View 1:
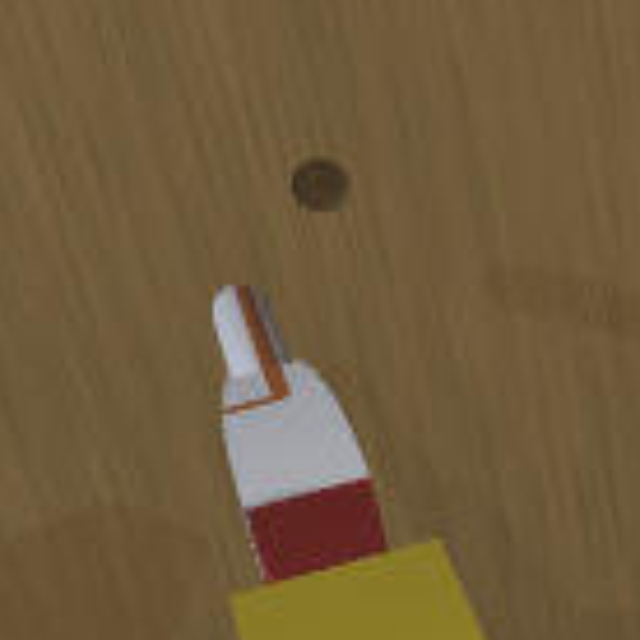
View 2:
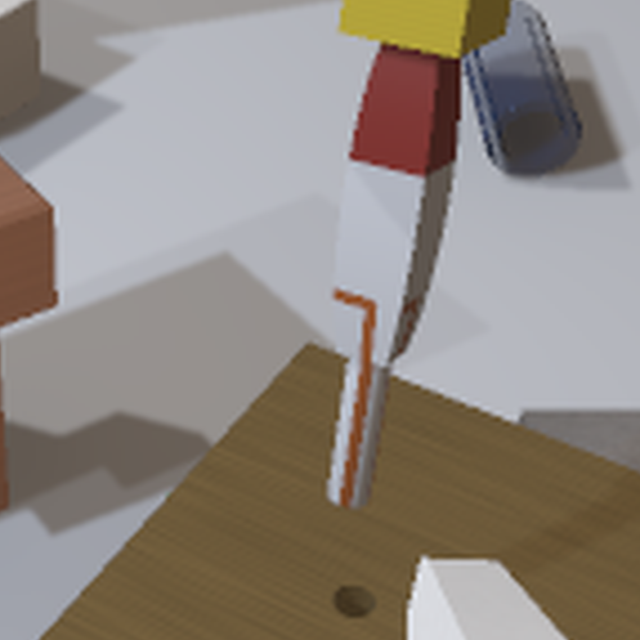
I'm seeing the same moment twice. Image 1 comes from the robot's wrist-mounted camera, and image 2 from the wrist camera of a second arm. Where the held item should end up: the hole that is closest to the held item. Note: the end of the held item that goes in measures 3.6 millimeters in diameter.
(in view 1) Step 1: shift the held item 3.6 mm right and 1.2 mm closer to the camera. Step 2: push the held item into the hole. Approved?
No. Tilt the held item's tail end 12° left and 9° farther from the camera, pivoting on its tip. Then make that move, and guide it straight in.
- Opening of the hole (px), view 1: (320, 186)
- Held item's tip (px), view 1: (240, 310)
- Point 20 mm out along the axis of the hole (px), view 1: (298, 329)
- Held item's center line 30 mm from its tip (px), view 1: (318, 539)
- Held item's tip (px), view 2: (348, 497)
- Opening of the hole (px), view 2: (354, 601)
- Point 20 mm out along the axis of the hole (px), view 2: (374, 447)
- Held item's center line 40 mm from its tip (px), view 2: (420, 45)
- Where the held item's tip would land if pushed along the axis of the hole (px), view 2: (332, 626)
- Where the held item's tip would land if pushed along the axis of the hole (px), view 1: (265, 191)

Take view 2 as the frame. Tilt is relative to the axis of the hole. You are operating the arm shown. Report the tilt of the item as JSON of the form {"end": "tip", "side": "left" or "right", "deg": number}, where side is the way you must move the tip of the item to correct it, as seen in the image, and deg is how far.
{"end": "tip", "side": "right", "deg": 2}

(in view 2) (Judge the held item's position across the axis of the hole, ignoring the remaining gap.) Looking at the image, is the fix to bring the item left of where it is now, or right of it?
The fix is to bring it right.
